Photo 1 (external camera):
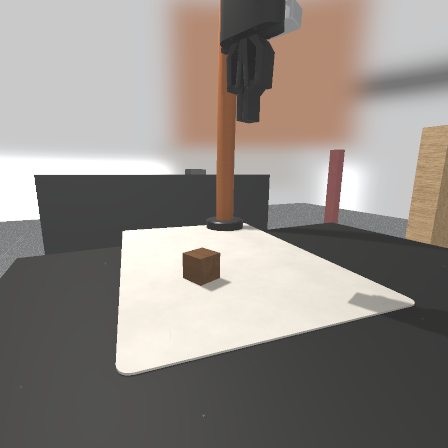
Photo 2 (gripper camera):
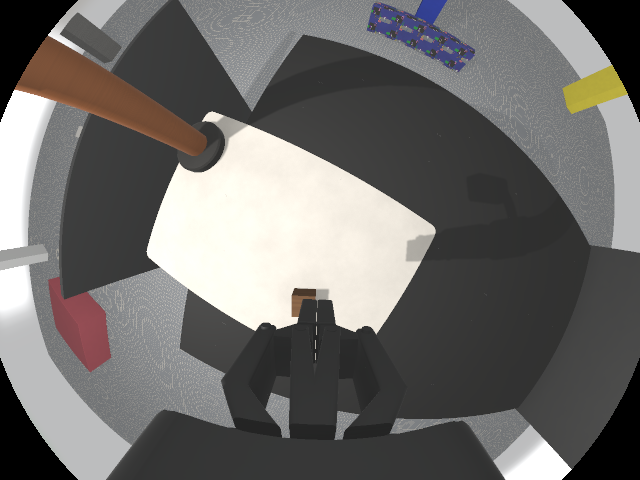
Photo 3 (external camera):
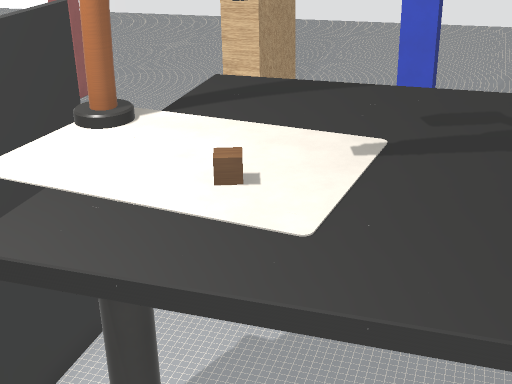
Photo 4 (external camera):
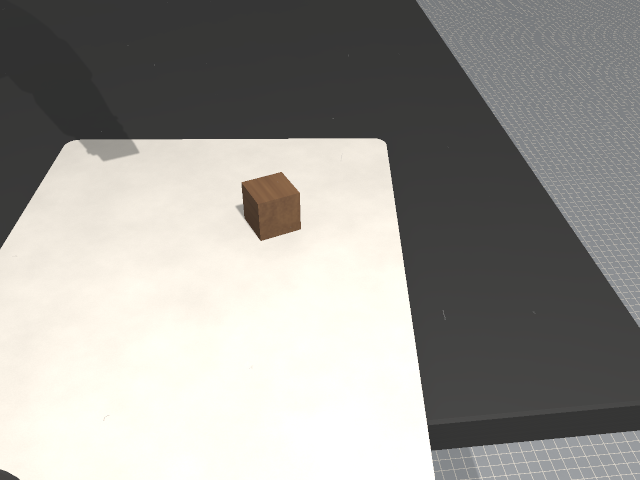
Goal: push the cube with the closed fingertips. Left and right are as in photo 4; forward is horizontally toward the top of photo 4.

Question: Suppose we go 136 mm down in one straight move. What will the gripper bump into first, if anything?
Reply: Nothing
